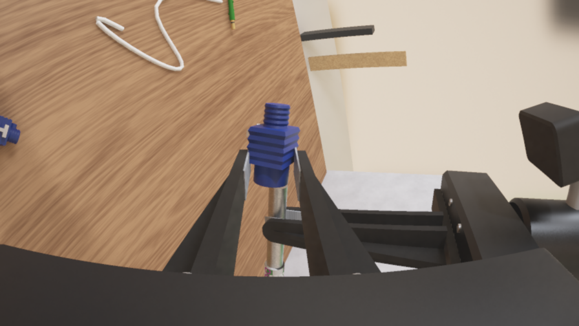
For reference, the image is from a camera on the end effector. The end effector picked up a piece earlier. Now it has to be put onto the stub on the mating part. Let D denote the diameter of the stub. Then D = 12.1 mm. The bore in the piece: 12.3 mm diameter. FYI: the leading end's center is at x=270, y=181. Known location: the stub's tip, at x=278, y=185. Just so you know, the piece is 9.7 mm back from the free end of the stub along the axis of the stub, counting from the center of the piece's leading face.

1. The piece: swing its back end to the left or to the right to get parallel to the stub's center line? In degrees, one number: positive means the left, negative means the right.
2
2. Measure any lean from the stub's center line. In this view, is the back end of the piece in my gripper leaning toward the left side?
No
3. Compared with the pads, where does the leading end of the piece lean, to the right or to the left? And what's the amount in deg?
4° left
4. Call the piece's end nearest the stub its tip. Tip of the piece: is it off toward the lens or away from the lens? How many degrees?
Toward the lens, 4°
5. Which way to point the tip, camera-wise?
Away from the camera.
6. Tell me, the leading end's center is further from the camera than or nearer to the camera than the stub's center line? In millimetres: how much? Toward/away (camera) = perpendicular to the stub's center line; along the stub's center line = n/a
18 mm nearer
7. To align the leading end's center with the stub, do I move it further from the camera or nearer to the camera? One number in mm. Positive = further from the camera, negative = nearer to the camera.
18
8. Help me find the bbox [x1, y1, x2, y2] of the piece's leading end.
[253, 176, 287, 188]
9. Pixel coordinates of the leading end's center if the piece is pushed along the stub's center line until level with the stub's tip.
x=269, y=197
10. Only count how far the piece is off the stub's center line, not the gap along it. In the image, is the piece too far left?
Yes
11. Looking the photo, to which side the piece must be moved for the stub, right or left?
Right
